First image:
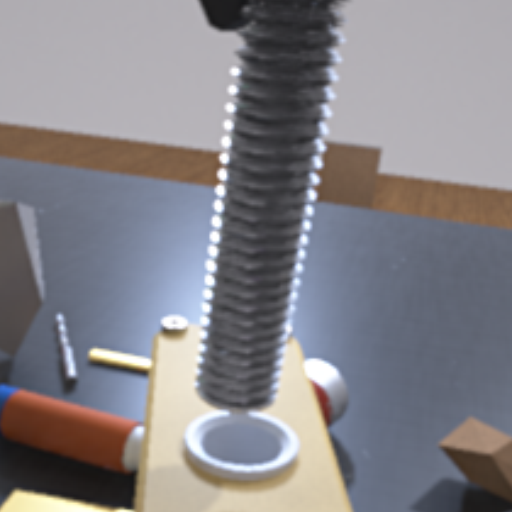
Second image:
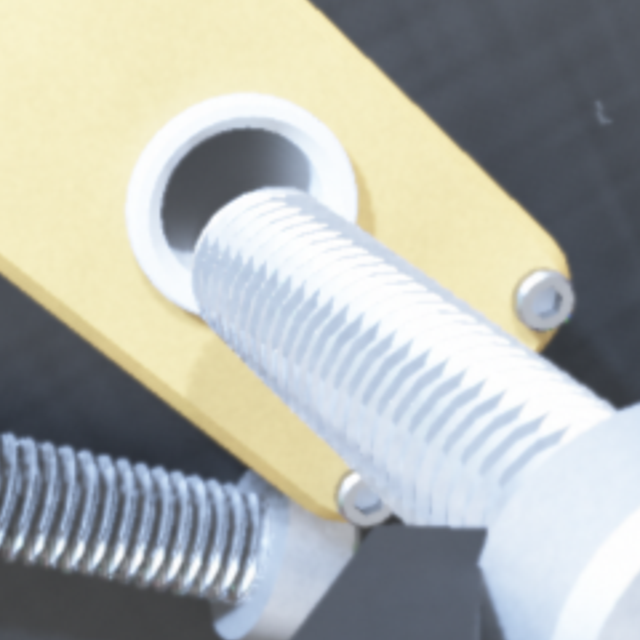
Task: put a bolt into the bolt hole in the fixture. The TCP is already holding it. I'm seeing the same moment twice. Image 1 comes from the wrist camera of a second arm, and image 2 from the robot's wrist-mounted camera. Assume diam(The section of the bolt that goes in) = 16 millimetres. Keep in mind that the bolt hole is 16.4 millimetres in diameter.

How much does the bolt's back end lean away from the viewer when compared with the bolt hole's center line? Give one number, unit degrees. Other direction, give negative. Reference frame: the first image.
-3
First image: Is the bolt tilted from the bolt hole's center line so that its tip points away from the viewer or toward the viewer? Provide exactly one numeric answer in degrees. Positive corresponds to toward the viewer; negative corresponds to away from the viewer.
-3
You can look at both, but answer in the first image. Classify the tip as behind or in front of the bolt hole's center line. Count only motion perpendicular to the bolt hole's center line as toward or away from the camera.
in front
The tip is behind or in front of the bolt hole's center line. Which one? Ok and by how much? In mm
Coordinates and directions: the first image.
1 mm in front
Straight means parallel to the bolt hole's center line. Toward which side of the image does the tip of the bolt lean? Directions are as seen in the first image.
Left
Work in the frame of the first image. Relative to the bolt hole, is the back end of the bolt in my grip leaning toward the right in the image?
Yes
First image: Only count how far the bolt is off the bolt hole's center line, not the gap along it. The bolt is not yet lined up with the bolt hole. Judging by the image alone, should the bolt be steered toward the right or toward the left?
Toward the right
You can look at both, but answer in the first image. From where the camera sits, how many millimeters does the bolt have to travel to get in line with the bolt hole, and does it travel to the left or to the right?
2 mm, to the right
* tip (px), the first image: [235, 392]
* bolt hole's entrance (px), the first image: [241, 438]
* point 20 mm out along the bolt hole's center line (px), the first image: [250, 346]
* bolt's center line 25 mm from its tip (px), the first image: [254, 269]
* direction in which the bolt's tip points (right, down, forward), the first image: [-0.14, 0.85, 0.51]
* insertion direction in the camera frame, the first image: [-0.08, 0.88, 0.47]
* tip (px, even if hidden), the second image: [269, 267]
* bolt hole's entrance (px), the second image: [247, 213]
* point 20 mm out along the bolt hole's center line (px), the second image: [307, 274]
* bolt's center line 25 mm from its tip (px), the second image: [375, 356]
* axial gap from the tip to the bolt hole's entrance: 11 mm
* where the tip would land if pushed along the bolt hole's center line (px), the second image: [239, 235]
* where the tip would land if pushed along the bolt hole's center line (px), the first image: [231, 440]
